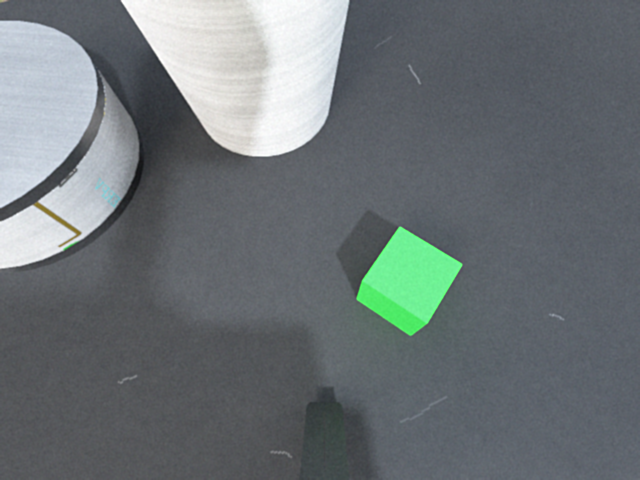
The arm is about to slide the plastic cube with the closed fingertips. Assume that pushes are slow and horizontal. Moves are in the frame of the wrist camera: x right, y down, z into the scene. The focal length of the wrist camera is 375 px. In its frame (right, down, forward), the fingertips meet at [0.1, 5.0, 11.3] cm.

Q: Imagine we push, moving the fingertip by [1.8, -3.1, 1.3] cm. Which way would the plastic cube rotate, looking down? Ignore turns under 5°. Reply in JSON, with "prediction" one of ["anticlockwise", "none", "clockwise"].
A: {"prediction": "clockwise"}

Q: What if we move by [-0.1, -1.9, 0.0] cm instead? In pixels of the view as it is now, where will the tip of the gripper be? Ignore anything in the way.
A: [321, 345]

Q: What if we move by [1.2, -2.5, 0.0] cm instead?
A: [363, 325]
